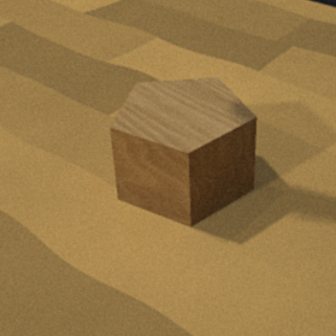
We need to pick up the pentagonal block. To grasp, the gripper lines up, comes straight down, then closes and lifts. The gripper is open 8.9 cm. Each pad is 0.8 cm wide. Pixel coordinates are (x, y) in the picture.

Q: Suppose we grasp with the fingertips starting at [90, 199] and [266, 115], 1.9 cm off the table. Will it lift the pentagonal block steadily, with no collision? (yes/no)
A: yes
